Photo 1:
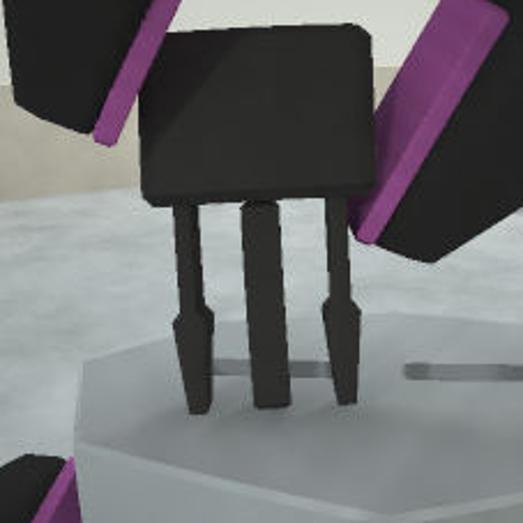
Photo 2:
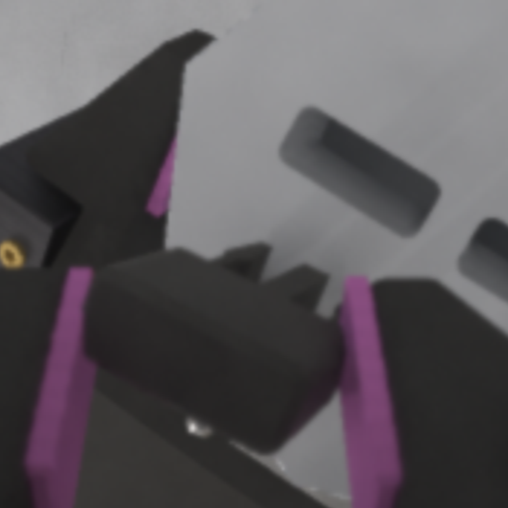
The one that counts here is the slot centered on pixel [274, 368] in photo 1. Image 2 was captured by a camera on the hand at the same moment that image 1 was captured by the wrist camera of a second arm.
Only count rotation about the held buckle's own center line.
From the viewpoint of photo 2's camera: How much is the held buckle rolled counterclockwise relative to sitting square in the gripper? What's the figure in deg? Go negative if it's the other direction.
-20
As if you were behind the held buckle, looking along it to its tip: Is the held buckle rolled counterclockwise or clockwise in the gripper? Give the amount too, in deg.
Clockwise, 20 deg
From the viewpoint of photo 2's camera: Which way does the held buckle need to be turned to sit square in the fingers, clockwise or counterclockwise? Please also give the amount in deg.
Counterclockwise, 20 deg
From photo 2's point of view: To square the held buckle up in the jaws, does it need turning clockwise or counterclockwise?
Counterclockwise
